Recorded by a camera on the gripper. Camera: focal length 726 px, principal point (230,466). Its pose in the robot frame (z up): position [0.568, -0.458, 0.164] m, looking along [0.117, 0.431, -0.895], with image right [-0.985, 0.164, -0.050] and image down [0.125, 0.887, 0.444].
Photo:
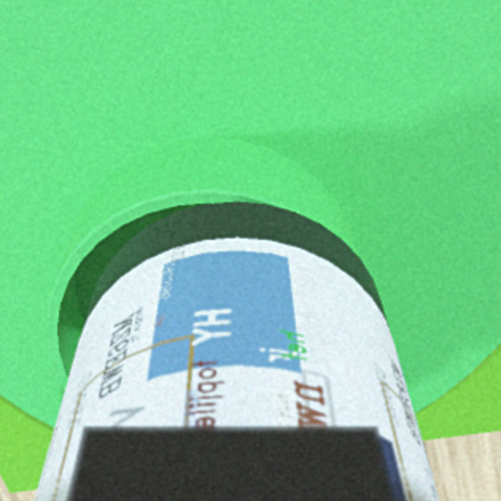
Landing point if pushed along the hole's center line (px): (235,304)
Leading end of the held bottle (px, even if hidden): (235,338)
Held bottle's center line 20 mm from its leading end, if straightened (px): (236,419)
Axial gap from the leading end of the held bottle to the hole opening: 10.3 mm
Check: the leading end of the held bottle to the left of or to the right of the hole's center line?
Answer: Right
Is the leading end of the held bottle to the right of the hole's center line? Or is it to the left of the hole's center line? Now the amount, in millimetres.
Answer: Right, 4.1 mm
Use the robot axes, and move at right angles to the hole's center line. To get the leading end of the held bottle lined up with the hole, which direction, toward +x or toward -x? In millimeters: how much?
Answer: +x, 5.8 mm
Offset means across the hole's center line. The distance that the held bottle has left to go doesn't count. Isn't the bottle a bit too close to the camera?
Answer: Yes
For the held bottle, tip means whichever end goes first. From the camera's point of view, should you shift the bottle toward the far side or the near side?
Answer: The far side
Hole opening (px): (210,351)
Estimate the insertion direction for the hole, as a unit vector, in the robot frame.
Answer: [0.00, -0.29, -0.96]
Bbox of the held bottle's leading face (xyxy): [103, 210, 368, 438]
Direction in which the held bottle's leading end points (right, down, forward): [0.00, -0.68, 0.73]
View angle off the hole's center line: 34°
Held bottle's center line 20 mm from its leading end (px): (236,418)
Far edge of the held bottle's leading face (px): (232,439)
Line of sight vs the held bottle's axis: 33°
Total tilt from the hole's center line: 0°
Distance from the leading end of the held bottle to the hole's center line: 10.3 mm
